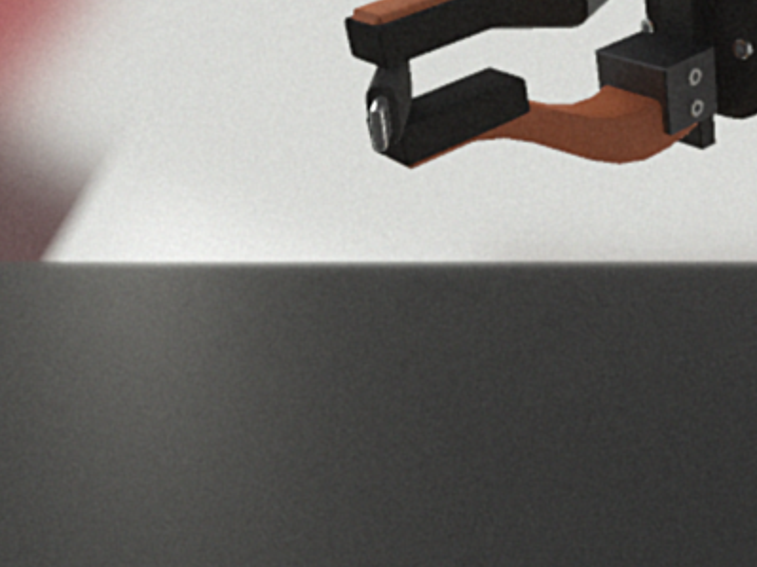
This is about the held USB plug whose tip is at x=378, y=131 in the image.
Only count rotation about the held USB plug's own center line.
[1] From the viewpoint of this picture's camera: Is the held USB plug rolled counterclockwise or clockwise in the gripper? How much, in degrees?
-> 5 degrees clockwise

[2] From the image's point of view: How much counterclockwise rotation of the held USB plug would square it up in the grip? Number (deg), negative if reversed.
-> 5

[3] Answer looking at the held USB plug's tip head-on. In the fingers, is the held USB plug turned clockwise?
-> Yes
